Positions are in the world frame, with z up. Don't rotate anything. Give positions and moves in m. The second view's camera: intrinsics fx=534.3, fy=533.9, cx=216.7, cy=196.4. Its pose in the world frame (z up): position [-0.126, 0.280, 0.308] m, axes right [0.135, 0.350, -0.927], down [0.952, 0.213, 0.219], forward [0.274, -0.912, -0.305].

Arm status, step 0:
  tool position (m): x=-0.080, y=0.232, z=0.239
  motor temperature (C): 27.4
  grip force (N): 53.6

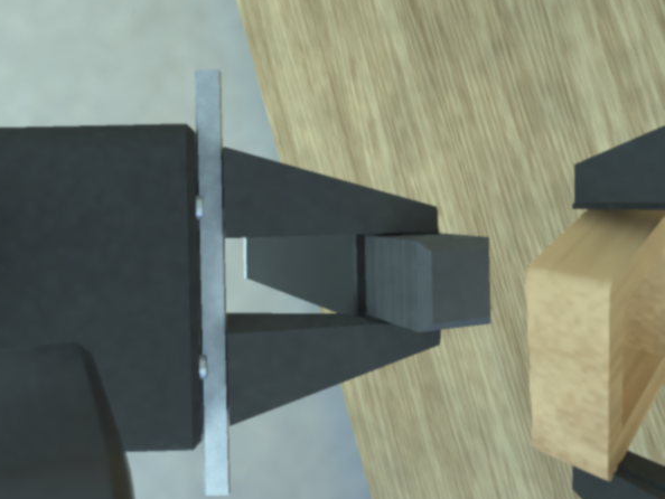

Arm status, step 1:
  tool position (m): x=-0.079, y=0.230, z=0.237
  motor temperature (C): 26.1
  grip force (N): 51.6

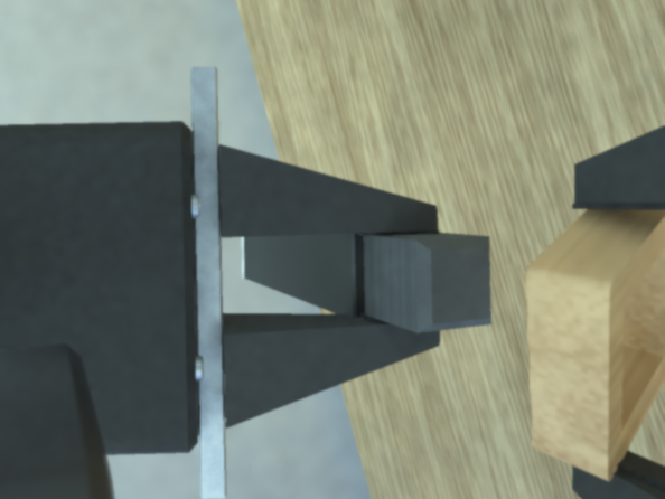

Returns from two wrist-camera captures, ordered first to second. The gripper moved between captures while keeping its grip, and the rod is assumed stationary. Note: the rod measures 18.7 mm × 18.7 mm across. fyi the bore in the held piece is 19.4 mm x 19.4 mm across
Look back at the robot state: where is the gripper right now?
x=-0.079, y=0.230, z=0.237
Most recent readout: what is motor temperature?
26.1 C
